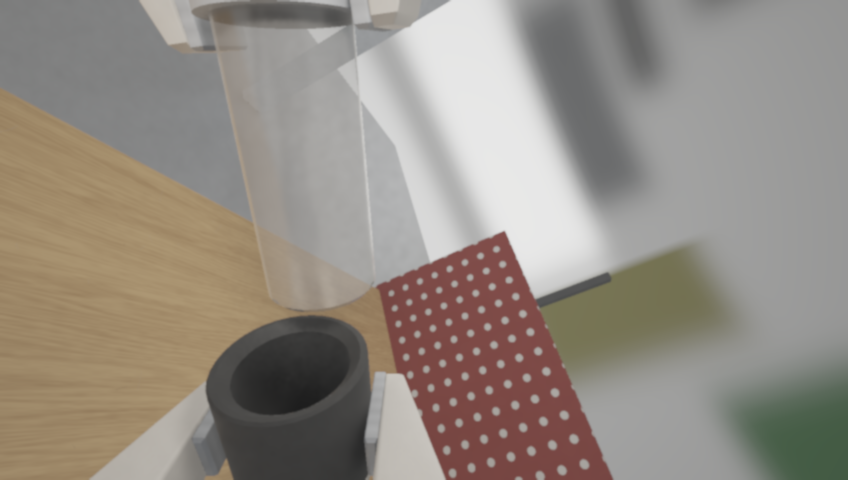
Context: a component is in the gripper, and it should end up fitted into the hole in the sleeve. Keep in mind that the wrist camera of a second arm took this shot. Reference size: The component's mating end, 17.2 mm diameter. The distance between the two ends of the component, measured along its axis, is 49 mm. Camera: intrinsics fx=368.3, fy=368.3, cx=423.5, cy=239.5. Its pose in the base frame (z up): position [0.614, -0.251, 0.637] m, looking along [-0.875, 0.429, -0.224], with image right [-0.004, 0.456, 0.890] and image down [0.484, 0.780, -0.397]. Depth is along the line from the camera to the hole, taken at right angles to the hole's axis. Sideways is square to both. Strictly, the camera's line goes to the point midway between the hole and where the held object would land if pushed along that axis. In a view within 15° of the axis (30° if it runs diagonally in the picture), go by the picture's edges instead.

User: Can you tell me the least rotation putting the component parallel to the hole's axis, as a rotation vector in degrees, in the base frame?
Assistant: [-1, 1, 1]
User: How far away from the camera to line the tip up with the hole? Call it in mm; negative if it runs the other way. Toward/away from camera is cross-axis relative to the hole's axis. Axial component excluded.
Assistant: -4.6
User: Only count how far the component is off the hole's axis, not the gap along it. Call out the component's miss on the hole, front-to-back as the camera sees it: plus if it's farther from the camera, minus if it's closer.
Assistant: +4.6 mm
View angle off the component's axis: 62°
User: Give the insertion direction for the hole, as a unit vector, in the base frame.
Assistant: [0.08, 0.89, -0.45]
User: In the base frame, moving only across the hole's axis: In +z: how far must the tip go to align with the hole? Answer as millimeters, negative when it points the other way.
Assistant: -4.0
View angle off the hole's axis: 51°
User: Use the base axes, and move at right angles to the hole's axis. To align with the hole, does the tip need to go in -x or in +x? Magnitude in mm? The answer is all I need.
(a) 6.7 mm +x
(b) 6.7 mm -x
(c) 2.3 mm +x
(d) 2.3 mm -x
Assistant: a
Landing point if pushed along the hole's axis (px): [330, 332]
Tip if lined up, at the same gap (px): [281, 309]
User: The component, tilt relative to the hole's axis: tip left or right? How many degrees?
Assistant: 1° right
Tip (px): [324, 286]
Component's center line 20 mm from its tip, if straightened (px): [309, 167]
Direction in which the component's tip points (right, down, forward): [0.02, 0.92, 0.39]
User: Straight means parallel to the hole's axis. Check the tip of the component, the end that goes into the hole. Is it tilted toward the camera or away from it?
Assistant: Toward the camera
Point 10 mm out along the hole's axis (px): [281, 307]
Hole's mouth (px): [291, 358]
